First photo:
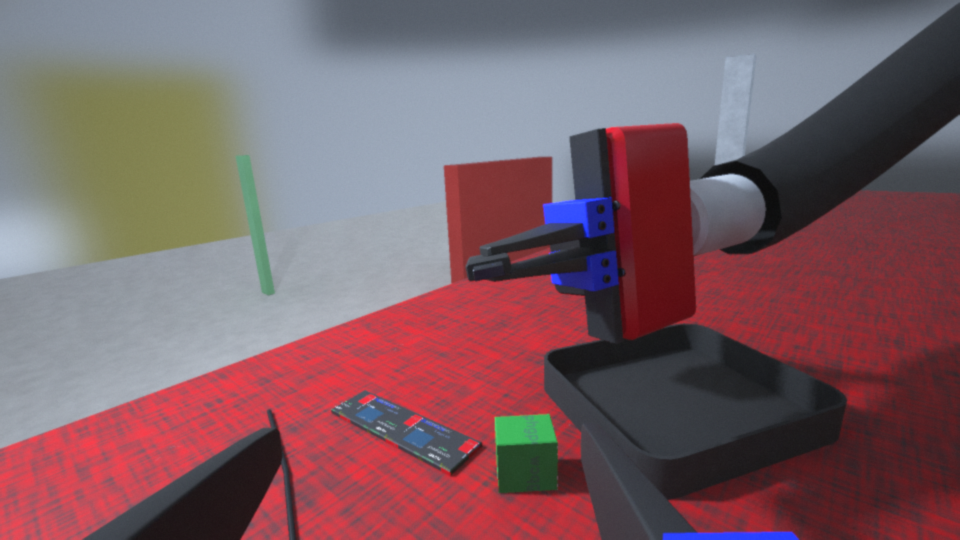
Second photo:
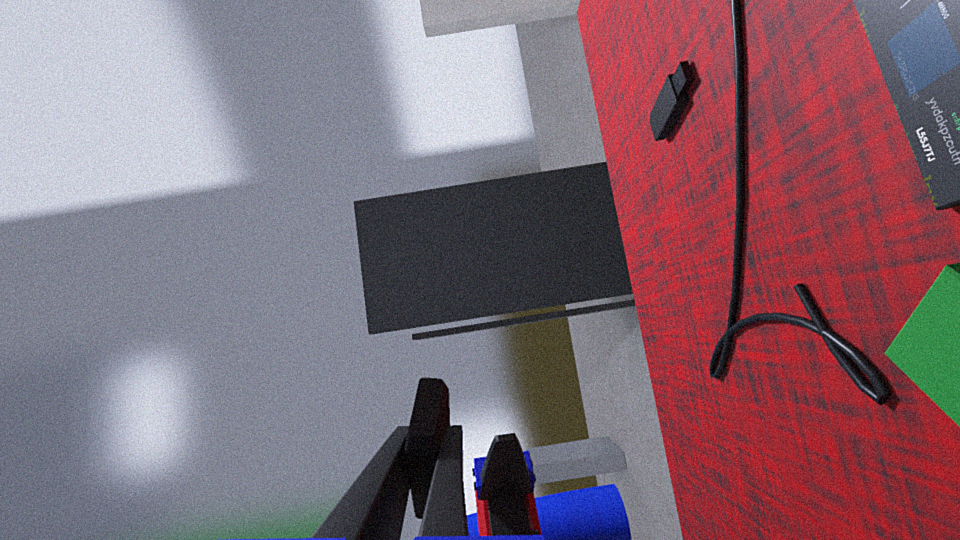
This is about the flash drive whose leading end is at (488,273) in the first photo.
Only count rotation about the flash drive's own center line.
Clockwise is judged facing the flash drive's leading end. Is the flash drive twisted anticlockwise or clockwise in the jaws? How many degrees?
Anticlockwise, 4 deg
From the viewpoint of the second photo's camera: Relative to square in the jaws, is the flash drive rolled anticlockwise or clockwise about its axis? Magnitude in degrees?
Clockwise, 4 deg
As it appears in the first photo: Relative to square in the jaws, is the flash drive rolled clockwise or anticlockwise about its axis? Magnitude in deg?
Anticlockwise, 4 deg
